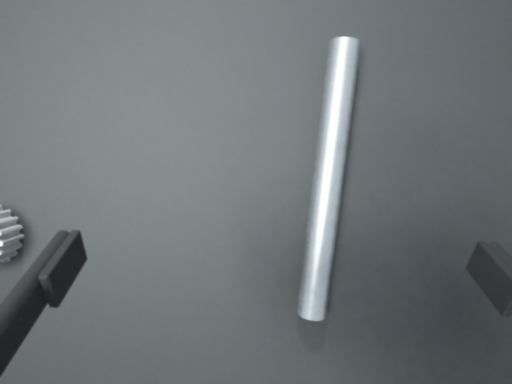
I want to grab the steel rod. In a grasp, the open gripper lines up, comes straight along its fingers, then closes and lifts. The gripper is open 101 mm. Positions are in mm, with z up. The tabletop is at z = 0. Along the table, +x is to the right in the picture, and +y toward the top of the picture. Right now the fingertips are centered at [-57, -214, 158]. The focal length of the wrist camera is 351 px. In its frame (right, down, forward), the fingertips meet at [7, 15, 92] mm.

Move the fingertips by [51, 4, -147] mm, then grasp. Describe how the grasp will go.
It's held firmly, and lifts cleanly.

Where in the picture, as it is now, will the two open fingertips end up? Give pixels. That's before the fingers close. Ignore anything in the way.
[259, 185] and [406, 190]
